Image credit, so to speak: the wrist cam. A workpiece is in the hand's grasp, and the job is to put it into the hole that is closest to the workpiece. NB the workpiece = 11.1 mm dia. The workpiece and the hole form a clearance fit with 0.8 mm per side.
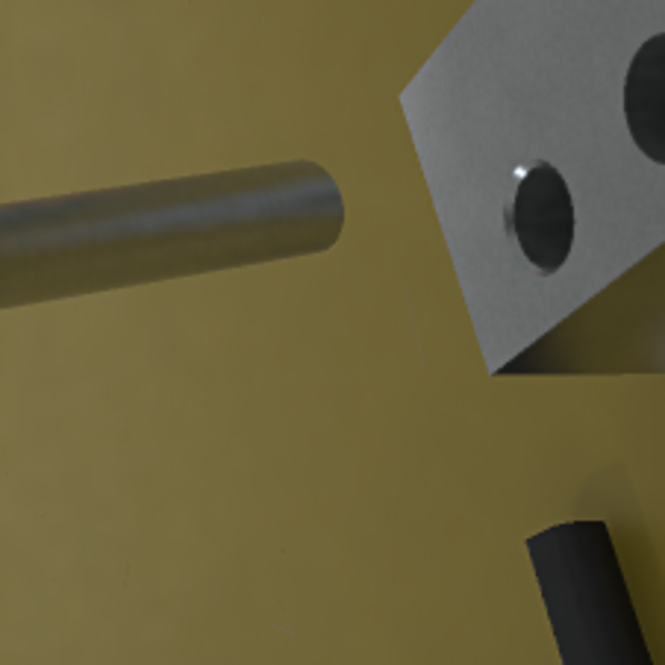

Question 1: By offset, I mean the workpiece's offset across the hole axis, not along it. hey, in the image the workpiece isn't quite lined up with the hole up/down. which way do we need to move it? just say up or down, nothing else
down
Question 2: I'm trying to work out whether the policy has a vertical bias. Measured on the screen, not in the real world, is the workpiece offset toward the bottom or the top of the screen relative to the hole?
Top
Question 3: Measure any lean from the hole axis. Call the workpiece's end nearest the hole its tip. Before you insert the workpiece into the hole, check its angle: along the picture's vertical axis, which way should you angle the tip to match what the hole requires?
Down
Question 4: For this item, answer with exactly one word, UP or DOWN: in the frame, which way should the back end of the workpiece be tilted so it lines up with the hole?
UP
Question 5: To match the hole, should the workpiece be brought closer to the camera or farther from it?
Farther
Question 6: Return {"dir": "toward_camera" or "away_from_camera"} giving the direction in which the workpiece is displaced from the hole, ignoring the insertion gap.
{"dir": "toward_camera"}
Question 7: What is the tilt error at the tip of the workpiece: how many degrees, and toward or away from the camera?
19.9° away from the camera
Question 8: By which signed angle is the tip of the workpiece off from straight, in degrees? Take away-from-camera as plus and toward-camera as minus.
+19.9°
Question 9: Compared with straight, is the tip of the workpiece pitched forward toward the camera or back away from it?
The tip is pitched back away from the camera.
